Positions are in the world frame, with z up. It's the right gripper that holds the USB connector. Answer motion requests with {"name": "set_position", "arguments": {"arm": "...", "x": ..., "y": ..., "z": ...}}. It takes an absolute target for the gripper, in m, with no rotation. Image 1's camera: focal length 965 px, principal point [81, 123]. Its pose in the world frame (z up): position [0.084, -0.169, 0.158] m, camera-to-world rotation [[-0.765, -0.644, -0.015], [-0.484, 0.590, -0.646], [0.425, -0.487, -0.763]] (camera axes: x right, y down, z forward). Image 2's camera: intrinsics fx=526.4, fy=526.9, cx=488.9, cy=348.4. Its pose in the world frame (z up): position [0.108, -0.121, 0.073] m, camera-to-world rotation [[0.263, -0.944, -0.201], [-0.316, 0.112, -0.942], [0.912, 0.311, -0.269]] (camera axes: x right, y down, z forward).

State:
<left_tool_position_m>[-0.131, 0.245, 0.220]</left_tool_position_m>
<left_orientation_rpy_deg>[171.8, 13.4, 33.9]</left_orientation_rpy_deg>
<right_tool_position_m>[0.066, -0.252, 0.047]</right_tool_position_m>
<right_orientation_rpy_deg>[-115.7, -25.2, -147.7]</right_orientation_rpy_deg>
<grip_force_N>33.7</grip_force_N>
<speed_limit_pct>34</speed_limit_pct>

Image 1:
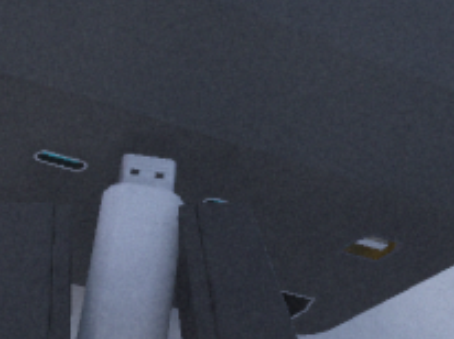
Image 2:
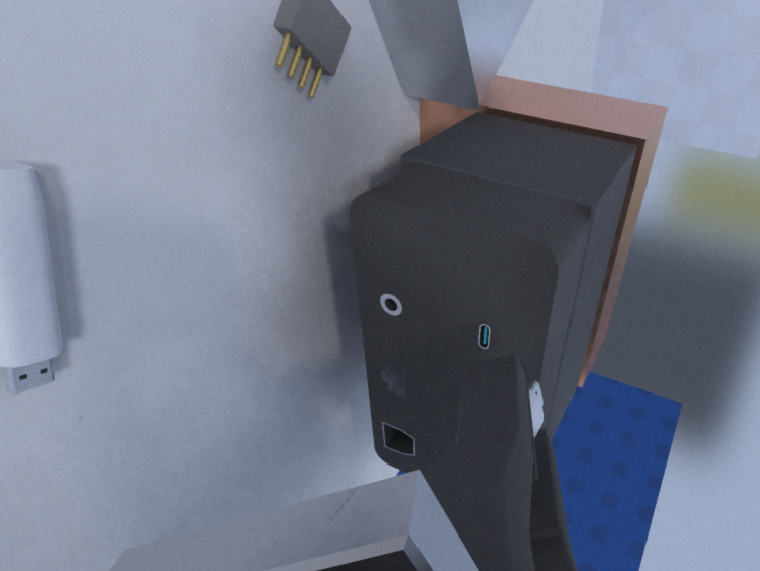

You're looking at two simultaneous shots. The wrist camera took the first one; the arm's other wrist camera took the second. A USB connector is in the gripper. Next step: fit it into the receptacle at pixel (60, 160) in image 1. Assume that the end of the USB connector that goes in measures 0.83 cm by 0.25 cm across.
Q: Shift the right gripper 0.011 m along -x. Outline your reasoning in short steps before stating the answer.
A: Now at [0.066, -0.252, 0.047]
Move by [-0.011, 0.000, 0.000]
x: 0.066 - 0.011 = 0.055
y: -0.252 + 0.000 = -0.252
z: 0.047 + 0.000 = 0.047
=> {"name": "set_position", "arguments": {"arm": "right", "x": 0.055, "y": -0.252, "z": 0.047}}
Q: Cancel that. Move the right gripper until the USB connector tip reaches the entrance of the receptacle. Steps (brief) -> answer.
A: Now at [0.066, -0.252, 0.047]
Move by [0.010, -0.005, -0.021]
x: 0.066 + 0.010 = 0.076
y: -0.252 - 0.005 = -0.257
z: 0.047 - 0.021 = 0.026
=> {"name": "set_position", "arguments": {"arm": "right", "x": 0.076, "y": -0.257, "z": 0.026}}
